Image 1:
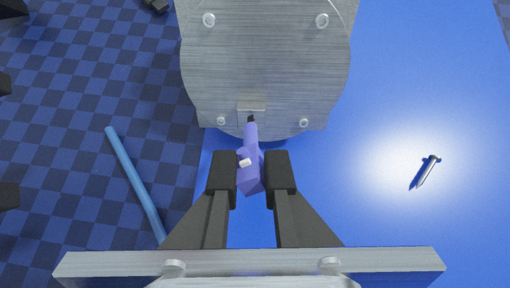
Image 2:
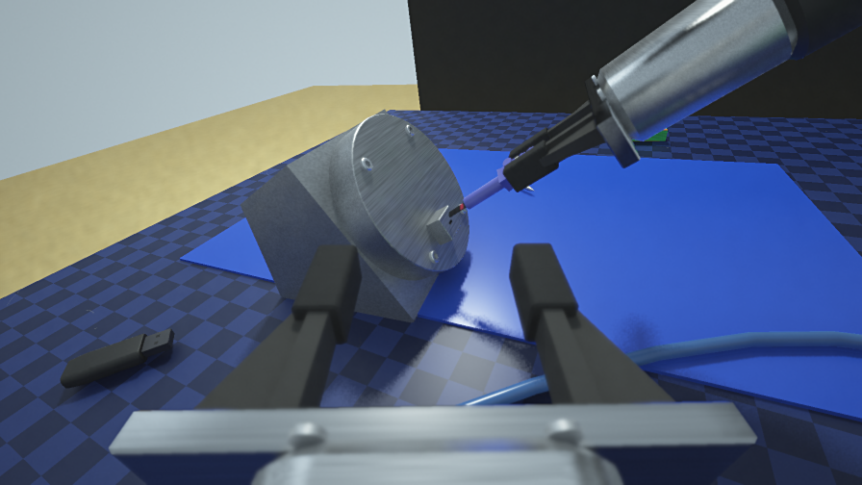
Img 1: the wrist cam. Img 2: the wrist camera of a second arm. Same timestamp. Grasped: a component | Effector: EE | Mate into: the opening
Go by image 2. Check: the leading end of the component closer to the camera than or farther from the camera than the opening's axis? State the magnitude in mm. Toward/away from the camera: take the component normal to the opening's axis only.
Closer, 1.5 mm

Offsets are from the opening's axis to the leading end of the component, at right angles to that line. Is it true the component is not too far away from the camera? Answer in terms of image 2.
Yes

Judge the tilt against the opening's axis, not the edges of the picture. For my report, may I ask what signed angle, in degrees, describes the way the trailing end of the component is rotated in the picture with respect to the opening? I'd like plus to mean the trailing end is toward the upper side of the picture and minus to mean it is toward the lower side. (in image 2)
+6°

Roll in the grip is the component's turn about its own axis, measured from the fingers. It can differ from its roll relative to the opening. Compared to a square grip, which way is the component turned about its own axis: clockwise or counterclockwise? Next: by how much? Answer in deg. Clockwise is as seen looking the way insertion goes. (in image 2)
Can't tell exactly from this view: somewhere between 5 degrees counterclockwise and 41 degrees counterclockwise. A closer look or another angle would help.

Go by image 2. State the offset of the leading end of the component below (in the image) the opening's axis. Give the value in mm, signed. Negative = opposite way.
-3.9

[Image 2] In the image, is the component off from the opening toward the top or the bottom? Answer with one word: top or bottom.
top

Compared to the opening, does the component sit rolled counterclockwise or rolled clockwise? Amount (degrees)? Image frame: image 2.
Can't tell exactly from this view: probably between 8 degrees counterclockwise and 44 degrees counterclockwise. I'd look again from closer, or from another side.
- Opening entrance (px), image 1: (250, 119)
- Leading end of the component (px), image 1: (250, 115)
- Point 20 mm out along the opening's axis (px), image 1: (249, 140)
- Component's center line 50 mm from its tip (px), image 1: (250, 173)
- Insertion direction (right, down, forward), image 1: [0.04, -0.66, 0.75]
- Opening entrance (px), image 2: (450, 222)
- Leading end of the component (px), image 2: (449, 214)
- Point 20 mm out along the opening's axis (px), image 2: (479, 208)
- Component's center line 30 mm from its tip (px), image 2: (492, 187)
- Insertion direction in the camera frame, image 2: [-0.77, 0.33, 0.55]
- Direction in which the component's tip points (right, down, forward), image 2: [-0.73, 0.44, 0.53]
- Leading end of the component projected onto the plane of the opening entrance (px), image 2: (446, 216)
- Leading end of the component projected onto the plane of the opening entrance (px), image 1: (250, 113)

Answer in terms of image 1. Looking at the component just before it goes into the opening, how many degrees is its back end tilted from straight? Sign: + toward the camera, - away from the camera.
+6°
